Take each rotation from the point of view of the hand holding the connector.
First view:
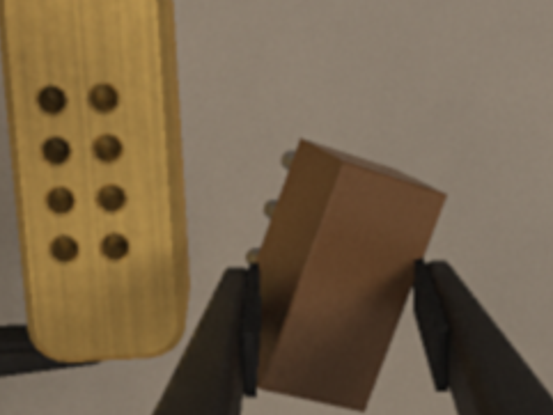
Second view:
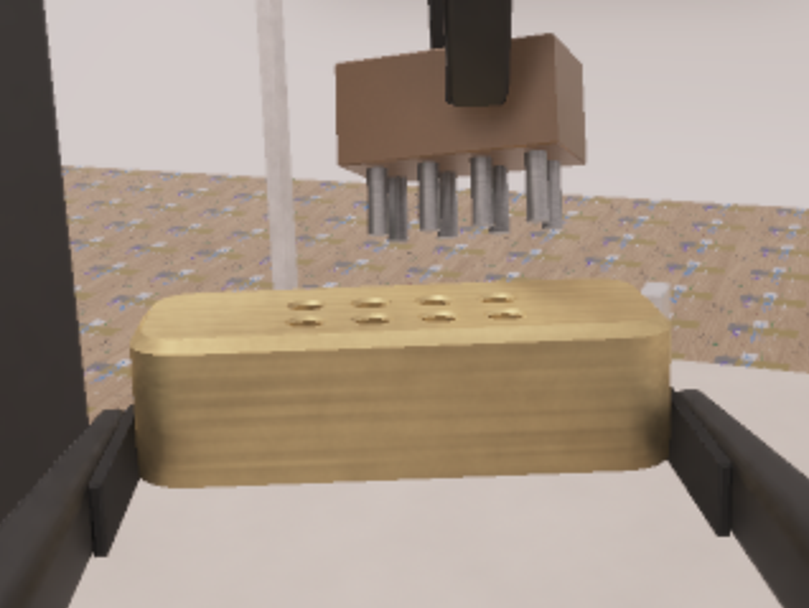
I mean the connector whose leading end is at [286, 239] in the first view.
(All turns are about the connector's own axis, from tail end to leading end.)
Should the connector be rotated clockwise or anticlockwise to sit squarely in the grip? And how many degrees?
23.7° anticlockwise
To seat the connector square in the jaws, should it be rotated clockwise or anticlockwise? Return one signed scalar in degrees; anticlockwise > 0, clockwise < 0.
23.7
